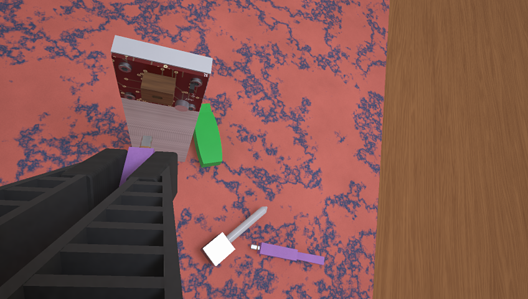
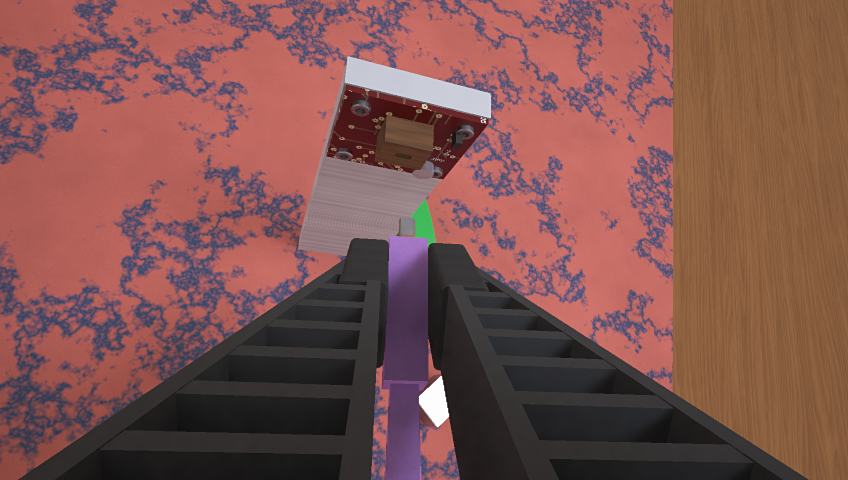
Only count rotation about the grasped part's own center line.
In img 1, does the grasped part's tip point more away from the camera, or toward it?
away

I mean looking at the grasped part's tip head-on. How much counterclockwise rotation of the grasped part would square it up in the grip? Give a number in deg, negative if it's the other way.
-2
